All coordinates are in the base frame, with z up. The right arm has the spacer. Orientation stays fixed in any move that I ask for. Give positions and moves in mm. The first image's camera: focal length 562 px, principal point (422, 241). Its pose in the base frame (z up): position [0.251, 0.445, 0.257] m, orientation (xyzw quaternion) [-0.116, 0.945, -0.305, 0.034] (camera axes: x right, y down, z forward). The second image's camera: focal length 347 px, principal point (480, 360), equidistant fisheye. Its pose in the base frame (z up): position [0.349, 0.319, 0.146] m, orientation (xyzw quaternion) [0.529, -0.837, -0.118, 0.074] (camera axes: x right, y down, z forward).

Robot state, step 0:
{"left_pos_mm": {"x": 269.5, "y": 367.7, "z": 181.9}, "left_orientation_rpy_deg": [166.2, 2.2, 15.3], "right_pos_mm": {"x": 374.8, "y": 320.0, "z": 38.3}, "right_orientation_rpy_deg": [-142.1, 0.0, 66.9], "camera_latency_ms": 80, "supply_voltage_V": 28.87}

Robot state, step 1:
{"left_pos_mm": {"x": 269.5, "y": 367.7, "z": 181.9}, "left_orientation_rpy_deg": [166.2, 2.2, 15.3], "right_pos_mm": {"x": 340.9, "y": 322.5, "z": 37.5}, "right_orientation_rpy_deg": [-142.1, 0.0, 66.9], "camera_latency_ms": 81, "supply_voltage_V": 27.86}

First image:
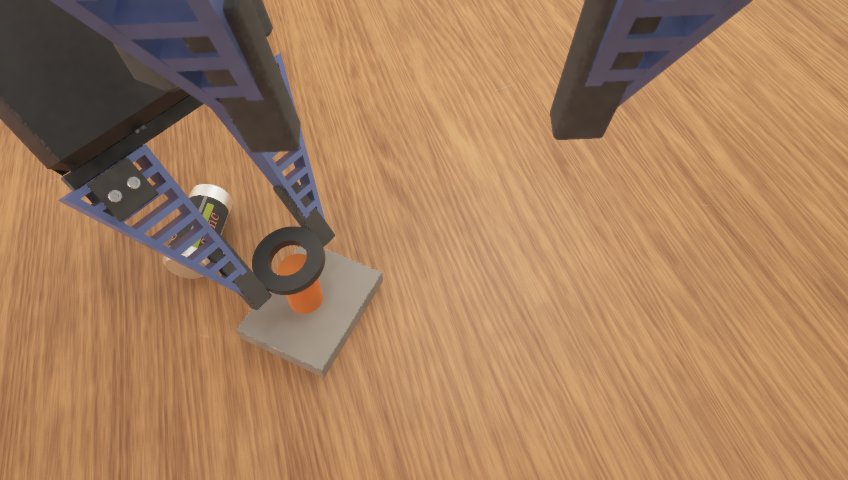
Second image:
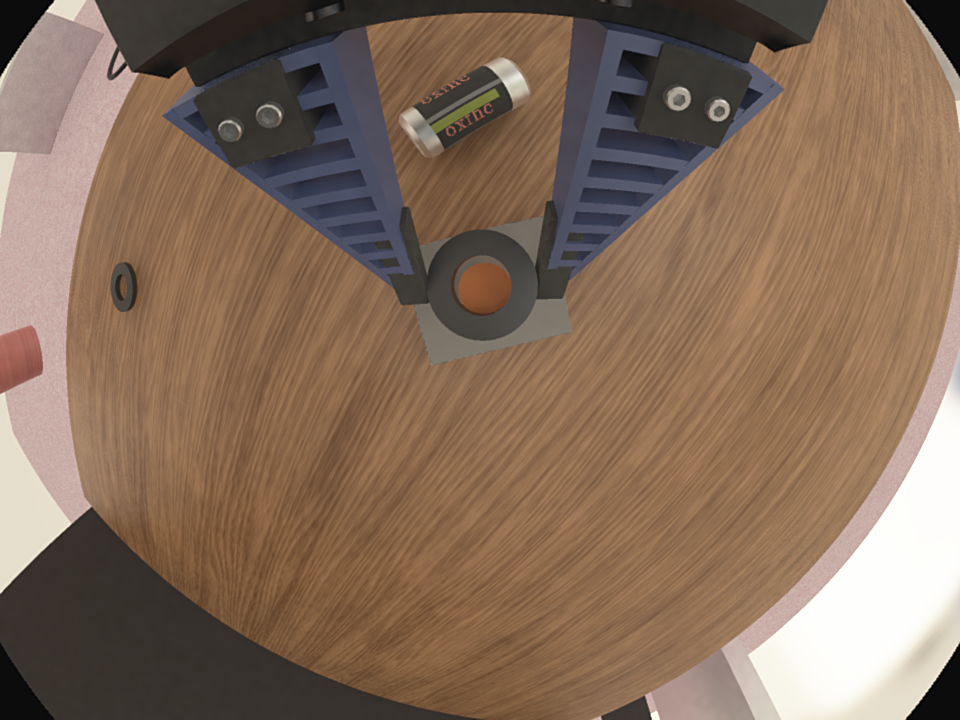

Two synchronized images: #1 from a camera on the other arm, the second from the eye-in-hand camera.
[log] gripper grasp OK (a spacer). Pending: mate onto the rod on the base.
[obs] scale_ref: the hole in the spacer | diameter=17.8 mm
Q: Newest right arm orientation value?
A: [-142.1, 0.0, 66.9]

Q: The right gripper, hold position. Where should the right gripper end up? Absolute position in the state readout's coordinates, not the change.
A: {"x": 340.9, "y": 322.5, "z": 37.5}
